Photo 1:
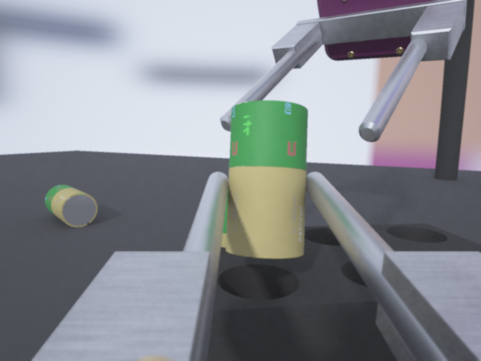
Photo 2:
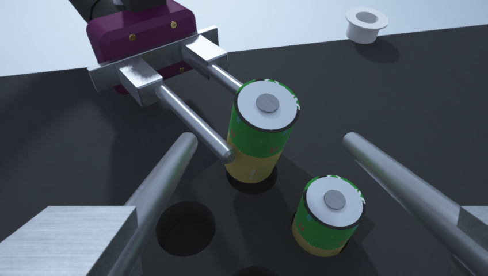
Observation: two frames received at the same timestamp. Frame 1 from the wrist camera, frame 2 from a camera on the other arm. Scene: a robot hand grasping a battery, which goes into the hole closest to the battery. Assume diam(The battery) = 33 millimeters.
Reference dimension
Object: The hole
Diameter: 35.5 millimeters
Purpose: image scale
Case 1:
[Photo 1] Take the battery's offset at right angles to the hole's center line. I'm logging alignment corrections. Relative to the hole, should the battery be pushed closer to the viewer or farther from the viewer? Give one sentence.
It should be pushed farther from the viewer.
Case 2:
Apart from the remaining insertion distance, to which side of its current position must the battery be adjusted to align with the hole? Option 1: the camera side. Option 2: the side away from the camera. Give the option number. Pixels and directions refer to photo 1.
2
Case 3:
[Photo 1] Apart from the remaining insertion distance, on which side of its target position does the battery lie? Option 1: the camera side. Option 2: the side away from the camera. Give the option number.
1
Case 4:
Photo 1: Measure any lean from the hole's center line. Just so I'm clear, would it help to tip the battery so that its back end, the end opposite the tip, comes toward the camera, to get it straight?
Yes
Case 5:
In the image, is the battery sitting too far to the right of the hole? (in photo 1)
Yes
